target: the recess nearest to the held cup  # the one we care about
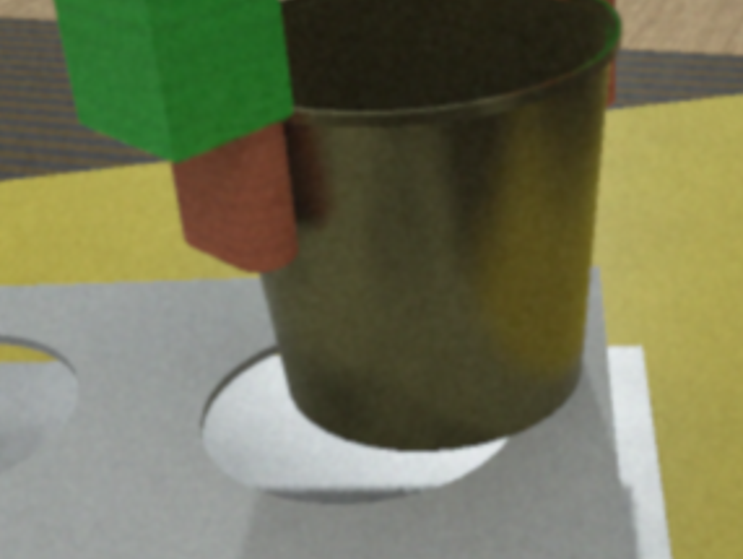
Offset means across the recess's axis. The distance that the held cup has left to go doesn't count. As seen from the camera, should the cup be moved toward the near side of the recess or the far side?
near
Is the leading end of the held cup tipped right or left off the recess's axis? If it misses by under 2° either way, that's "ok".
ok
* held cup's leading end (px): [433, 365]
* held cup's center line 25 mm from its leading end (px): [424, 244]
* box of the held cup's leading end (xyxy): [287, 293, 582, 452]
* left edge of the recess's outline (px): [201, 419]
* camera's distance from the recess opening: 24.3 cm
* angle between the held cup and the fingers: 0°
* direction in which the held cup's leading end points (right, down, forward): [0.08, 0.86, 0.51]
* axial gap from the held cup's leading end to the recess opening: 0.2 mm
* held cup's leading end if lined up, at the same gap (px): [360, 403]
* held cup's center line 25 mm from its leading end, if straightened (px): [424, 244]
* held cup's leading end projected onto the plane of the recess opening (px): [433, 366]
